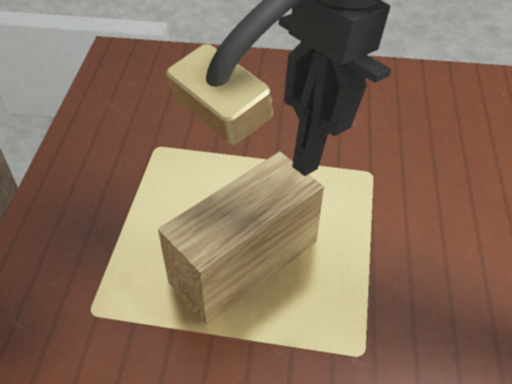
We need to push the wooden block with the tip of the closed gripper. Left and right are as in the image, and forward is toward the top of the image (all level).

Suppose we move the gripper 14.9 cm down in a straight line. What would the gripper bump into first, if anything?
The wooden block
